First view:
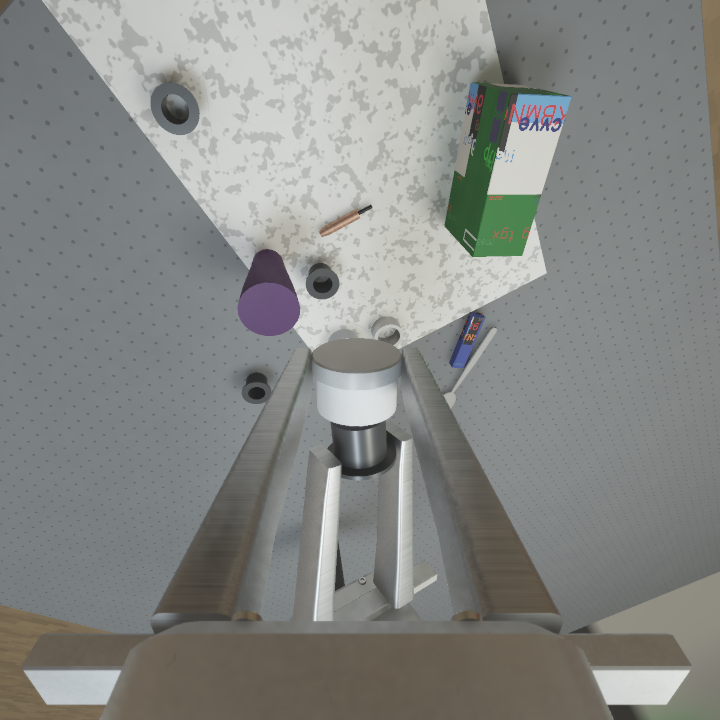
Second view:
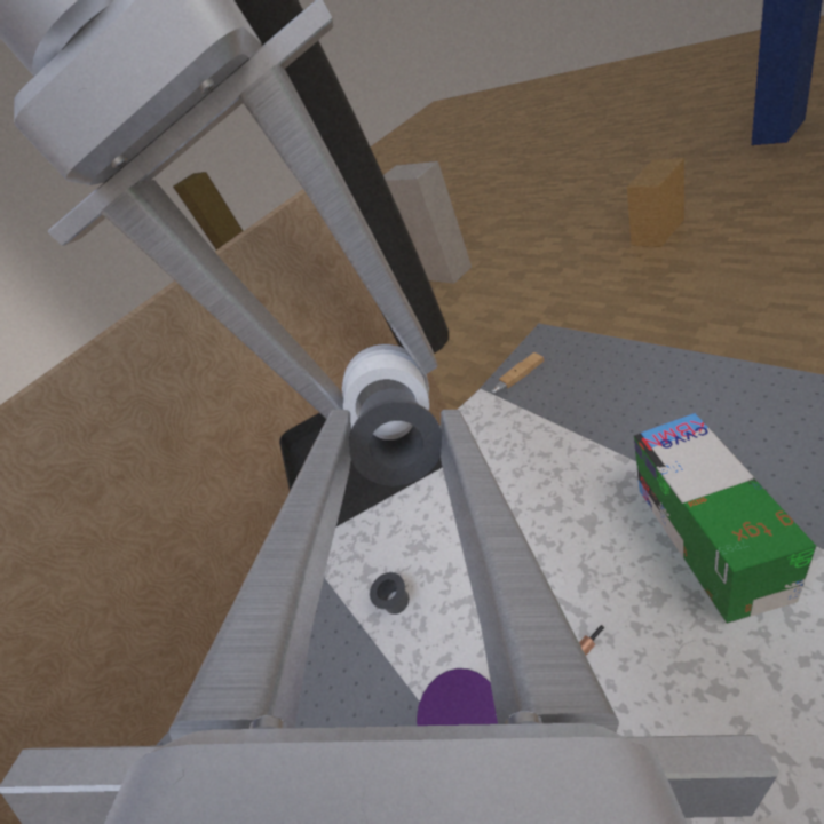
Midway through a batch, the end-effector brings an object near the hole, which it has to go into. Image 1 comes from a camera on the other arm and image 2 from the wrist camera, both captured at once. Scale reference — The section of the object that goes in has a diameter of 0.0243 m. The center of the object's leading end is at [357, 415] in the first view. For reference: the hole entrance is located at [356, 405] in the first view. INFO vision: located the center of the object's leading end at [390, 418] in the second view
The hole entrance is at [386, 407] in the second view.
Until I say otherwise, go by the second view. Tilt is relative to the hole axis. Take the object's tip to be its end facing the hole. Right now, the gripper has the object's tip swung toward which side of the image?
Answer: Left
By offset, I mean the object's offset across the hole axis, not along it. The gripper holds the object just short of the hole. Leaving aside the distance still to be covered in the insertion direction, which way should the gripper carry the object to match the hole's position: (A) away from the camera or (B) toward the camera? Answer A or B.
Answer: B
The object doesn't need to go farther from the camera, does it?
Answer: No, it doesn't.
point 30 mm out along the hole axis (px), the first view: [356, 462]
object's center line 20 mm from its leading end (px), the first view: [360, 452]
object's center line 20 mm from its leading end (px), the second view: [395, 442]
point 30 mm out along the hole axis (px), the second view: [387, 445]
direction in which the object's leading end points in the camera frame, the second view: [-0.12, -0.43, 0.89]
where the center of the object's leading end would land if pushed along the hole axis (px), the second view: [390, 411]
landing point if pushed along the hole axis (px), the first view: [357, 402]
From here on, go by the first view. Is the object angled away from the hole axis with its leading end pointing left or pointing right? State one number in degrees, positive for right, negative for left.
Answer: -4
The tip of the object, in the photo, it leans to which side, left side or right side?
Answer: left
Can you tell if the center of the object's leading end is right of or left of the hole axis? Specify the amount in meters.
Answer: 0.000 m
